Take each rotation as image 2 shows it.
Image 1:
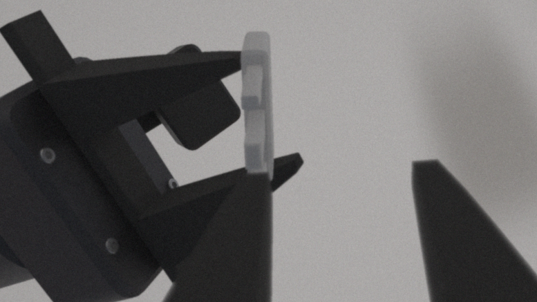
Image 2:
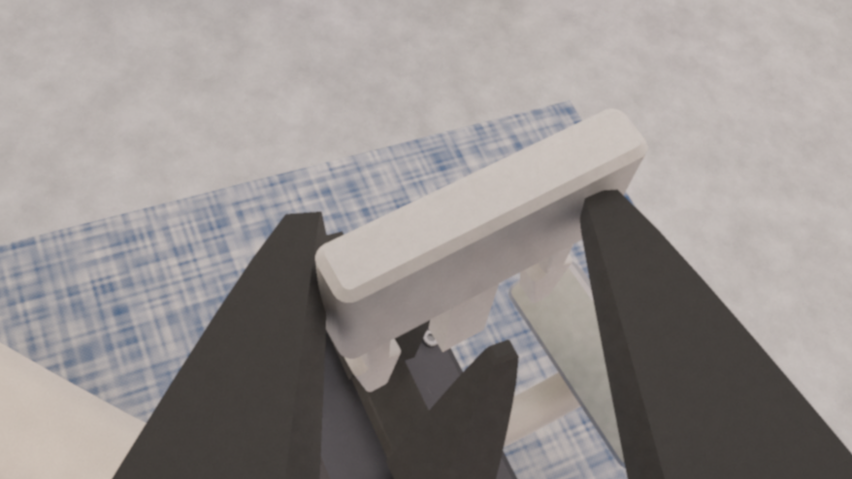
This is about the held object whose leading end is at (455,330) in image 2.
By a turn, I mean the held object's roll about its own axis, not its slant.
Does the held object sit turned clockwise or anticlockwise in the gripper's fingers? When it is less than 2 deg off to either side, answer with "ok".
anticlockwise
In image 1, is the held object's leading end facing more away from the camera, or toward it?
toward
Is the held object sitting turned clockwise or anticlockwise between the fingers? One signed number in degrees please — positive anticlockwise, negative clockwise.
27
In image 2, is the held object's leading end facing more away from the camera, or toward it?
away
